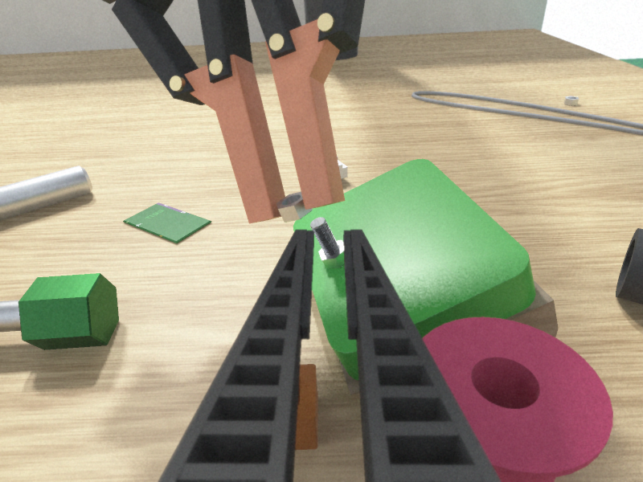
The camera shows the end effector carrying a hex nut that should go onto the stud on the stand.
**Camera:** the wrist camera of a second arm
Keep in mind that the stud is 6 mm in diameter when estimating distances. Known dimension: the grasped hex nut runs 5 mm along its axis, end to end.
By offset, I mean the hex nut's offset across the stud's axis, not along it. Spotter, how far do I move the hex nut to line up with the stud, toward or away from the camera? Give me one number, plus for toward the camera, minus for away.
-10.2 mm
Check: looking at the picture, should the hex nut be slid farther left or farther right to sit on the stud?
Farther right
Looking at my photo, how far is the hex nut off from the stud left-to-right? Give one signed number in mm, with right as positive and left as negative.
-4.5 mm
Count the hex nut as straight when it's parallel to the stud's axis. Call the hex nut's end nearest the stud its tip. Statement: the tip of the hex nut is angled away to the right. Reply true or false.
false
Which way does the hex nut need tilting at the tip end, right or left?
Right
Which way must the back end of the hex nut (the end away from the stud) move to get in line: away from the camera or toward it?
Toward it
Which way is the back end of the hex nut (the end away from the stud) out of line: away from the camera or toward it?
Away from the camera
